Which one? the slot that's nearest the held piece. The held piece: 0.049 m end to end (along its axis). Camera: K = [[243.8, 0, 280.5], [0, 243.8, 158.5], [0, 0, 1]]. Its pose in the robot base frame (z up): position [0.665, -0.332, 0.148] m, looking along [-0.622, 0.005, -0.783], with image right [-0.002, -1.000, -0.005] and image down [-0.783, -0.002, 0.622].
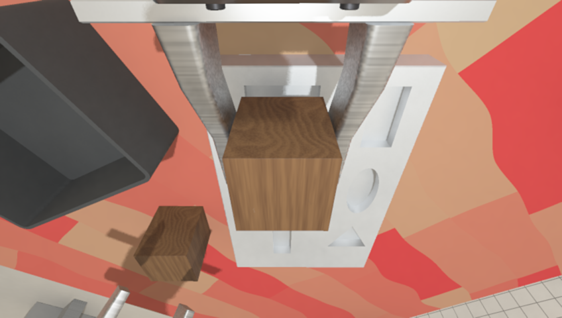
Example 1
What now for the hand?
It's lined up and straight, so push it straight in.
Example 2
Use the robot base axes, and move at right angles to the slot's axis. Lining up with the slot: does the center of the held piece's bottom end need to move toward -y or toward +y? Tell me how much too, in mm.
0 mm
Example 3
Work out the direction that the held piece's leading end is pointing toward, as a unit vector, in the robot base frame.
[0.00, 0.00, -1.00]
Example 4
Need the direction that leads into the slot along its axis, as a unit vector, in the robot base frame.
[0.00, 0.00, -1.00]
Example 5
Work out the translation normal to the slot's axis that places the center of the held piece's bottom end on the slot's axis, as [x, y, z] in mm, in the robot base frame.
[-0.3, 0.0, 0.0]
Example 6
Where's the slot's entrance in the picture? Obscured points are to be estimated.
(282, 119)
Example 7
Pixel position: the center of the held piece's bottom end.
(282, 131)
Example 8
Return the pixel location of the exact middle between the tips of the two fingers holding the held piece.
(282, 170)
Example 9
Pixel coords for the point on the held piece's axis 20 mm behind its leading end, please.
(282, 153)
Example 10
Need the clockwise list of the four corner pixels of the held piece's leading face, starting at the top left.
(241, 96), (323, 96), (316, 160), (248, 160)
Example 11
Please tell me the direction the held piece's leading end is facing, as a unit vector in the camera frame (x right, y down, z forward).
[0.00, -0.62, 0.78]
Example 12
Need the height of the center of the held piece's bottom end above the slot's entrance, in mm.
14
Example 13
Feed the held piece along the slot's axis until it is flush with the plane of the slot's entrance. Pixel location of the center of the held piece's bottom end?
(282, 119)
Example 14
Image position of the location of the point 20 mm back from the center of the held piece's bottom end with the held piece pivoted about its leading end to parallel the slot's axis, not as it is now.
(282, 153)
